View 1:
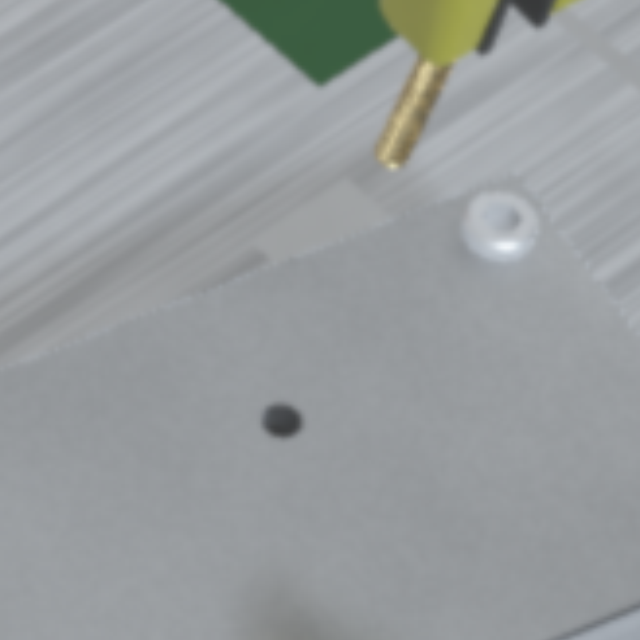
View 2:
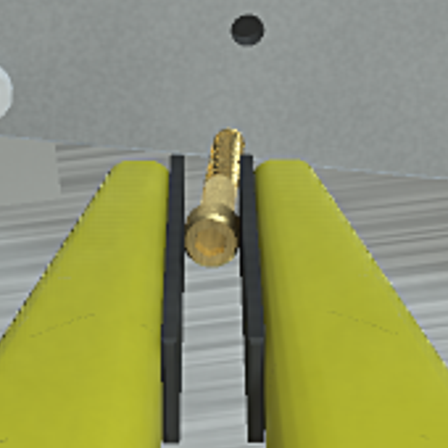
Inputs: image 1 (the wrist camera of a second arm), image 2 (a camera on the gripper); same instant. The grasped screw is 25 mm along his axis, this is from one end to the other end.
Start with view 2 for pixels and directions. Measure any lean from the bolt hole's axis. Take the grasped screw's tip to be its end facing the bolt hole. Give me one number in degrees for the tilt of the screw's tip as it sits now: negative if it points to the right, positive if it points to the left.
-8°

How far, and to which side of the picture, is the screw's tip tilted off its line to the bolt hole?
8° to the right

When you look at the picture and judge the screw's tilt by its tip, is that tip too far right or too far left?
The tip is too far right.

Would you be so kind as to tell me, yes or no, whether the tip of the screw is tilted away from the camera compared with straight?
Yes

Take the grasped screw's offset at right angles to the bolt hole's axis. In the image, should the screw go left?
No
